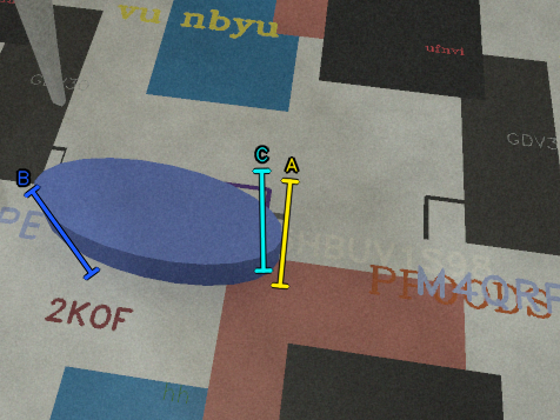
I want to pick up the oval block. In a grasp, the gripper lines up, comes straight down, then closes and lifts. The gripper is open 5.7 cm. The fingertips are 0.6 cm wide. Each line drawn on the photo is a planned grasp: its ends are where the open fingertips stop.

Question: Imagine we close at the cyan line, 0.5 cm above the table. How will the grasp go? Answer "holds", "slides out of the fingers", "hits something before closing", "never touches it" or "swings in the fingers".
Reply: hits something before closing
